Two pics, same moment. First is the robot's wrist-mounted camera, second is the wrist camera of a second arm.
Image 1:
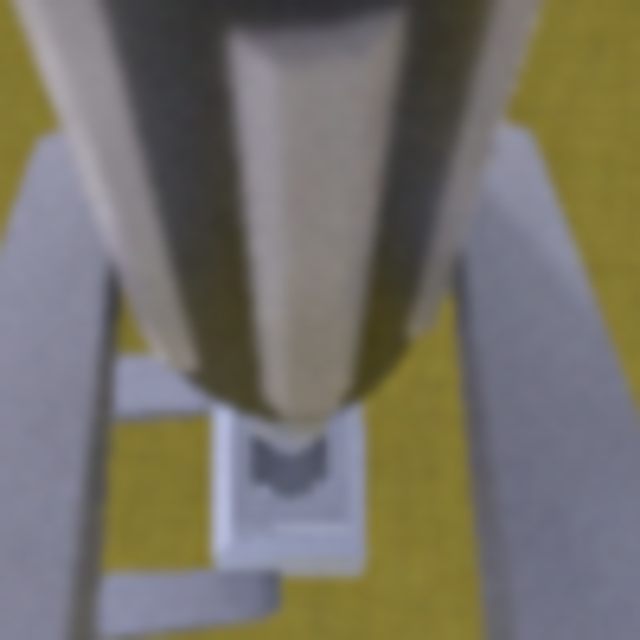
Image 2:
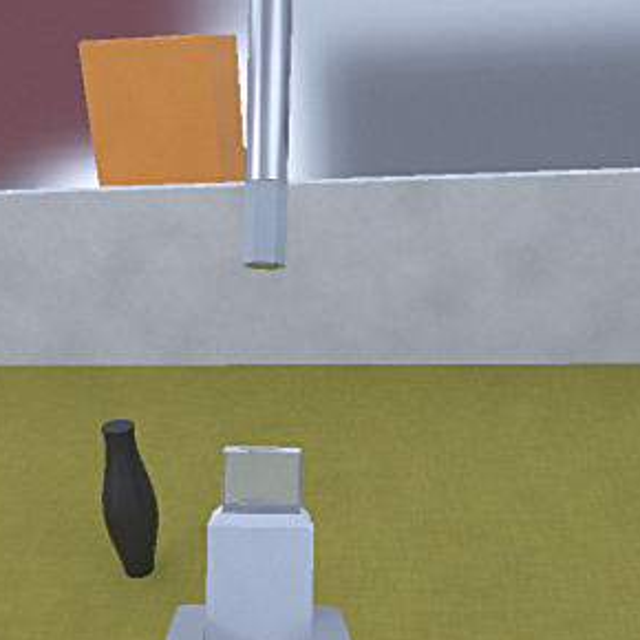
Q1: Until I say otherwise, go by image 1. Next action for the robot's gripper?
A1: It's lined up and straight, so push it straight in.

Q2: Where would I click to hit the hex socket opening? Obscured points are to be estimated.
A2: [288, 457]

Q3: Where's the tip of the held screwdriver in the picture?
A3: [290, 414]

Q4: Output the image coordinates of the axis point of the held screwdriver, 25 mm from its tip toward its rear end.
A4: [289, 356]

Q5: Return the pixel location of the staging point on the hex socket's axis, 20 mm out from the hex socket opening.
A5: [288, 422]

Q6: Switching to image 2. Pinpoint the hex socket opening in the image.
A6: [262, 449]

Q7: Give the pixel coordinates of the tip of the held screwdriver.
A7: [264, 267]

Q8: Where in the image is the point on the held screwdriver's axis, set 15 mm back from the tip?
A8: [267, 142]

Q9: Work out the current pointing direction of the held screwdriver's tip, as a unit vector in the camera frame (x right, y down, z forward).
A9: [-0.03, 1.00, 0.04]

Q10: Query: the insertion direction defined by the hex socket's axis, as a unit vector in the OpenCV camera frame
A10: [-0.02, 1.00, 0.03]

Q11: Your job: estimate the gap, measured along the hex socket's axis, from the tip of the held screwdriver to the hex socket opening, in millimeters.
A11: 22.1

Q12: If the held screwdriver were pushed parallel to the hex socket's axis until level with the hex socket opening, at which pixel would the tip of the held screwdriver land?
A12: [260, 449]

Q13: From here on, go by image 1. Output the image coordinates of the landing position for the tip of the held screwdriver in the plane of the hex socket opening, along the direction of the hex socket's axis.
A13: [290, 454]
